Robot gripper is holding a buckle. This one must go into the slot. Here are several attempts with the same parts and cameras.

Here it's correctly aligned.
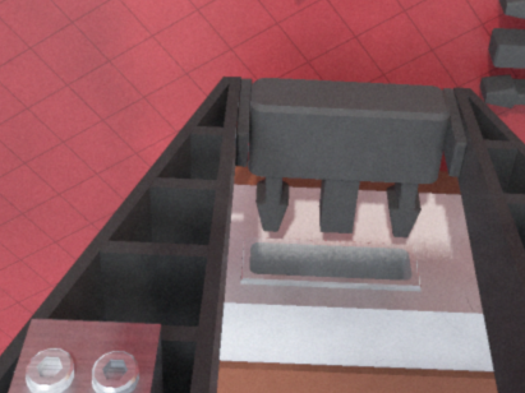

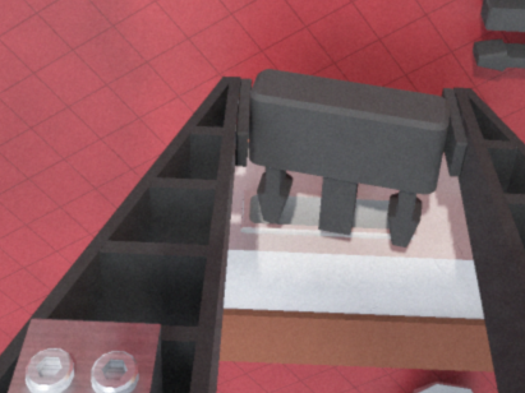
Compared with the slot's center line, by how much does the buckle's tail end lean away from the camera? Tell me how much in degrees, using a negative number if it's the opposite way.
0
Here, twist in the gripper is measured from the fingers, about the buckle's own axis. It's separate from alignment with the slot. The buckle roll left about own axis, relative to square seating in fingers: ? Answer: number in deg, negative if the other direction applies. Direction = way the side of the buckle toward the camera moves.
11
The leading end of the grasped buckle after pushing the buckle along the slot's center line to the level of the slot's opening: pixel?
[333, 248]
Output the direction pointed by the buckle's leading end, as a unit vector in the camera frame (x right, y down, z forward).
[-0.05, 0.85, 0.52]

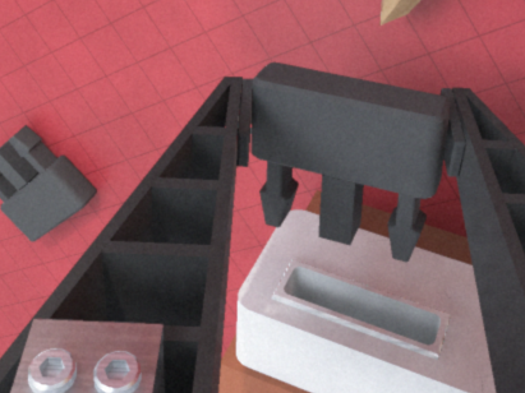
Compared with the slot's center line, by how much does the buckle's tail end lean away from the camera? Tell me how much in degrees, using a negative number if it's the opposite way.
7
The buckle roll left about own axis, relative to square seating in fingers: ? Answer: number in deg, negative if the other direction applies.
21
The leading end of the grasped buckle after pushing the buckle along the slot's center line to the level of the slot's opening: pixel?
[330, 315]
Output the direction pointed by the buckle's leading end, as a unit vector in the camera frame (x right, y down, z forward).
[-0.03, 0.92, 0.38]

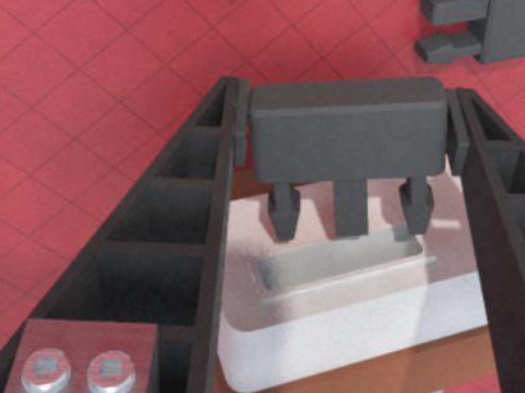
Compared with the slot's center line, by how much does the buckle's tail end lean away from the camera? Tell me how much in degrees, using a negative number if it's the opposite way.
2
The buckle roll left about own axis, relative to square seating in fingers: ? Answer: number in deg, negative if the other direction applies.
0
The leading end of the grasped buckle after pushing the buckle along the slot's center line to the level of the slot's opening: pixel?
[349, 245]
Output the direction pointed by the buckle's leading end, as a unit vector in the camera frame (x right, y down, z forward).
[0.06, 0.88, 0.48]

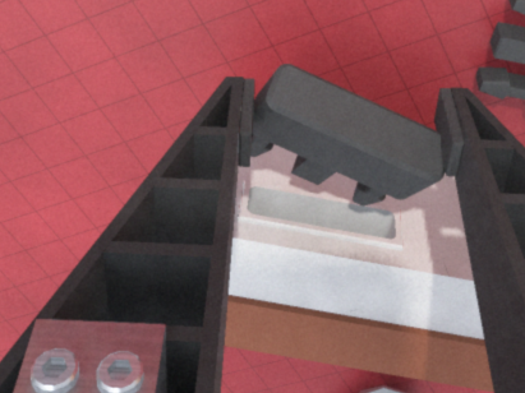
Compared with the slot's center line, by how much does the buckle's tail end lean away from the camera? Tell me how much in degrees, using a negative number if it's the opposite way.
-28
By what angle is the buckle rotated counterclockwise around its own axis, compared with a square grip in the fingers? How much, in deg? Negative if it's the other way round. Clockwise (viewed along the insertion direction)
-18
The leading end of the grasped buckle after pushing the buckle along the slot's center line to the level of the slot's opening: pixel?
[297, 205]
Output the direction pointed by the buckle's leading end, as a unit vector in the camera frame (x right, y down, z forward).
[-0.28, 0.42, 0.86]

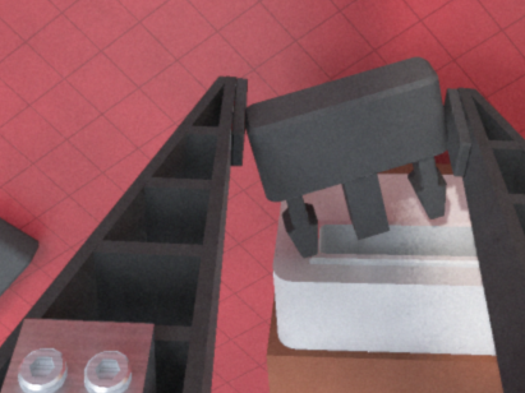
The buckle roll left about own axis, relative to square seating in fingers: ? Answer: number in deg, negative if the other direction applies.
-10
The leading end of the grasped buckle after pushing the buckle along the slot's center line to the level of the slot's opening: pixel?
[369, 241]
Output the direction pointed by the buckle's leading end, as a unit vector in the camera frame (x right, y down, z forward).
[0.22, 0.88, 0.43]

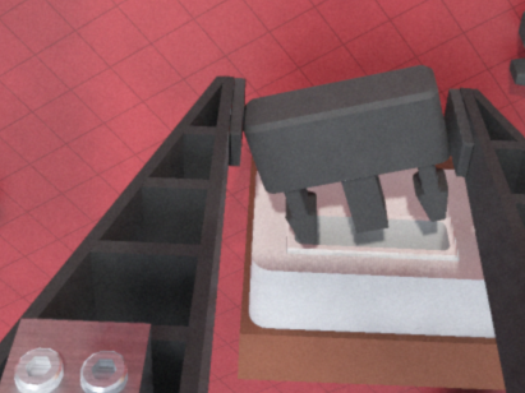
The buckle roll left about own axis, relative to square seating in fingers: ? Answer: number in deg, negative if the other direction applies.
0
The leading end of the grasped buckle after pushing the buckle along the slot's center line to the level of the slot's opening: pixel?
[365, 262]
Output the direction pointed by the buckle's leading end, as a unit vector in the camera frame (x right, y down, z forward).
[0.25, 0.83, 0.50]
